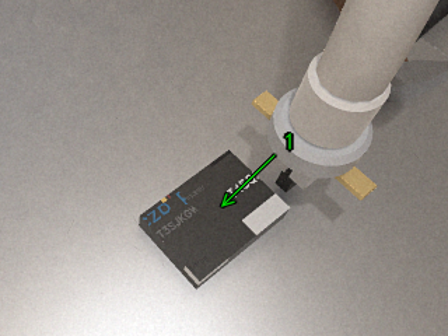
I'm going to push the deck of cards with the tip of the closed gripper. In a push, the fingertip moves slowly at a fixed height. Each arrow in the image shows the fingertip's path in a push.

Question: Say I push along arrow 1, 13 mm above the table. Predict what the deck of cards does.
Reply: It slides along with almost no turn.
